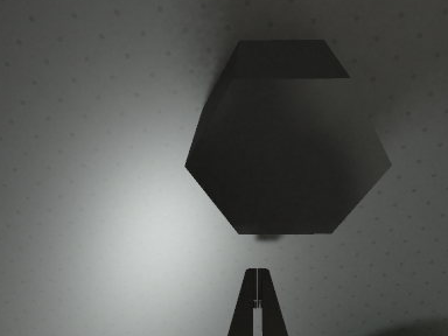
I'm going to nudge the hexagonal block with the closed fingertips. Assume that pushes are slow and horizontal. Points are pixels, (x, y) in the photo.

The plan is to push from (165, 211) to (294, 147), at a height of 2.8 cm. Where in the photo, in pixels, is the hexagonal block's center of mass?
(283, 132)

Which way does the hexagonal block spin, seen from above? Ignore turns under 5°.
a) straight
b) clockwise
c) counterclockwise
a
